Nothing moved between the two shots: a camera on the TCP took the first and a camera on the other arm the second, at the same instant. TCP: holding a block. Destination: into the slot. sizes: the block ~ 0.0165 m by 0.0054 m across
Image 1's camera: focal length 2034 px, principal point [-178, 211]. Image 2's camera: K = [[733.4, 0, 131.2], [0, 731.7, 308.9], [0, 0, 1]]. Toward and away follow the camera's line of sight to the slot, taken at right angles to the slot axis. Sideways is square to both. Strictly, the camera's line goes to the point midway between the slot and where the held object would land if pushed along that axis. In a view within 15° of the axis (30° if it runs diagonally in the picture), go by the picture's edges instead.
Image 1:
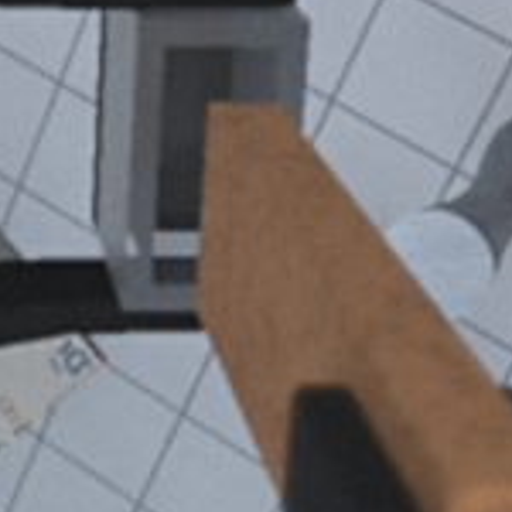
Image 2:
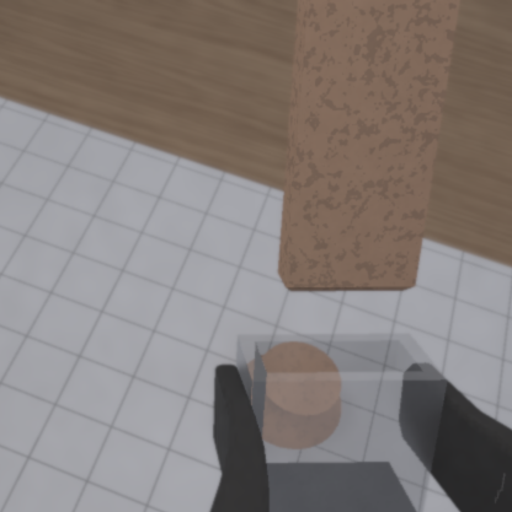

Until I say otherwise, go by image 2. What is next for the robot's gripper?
It's lined up and straight, so guide it straight in.
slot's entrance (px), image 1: [214, 168]
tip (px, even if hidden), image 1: [235, 204]
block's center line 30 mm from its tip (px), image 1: [313, 340]
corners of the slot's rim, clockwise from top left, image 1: [164, 45], [280, 47], [263, 286], [151, 285]
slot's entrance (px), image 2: [335, 355]
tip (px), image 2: [343, 286]
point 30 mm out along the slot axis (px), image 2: [361, 132]
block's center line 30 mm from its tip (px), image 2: [371, 42]
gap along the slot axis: 10 mm
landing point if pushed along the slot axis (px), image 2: [335, 355]
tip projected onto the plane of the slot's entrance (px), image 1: [214, 168]
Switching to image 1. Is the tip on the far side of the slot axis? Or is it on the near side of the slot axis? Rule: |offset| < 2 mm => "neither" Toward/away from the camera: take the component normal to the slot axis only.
neither
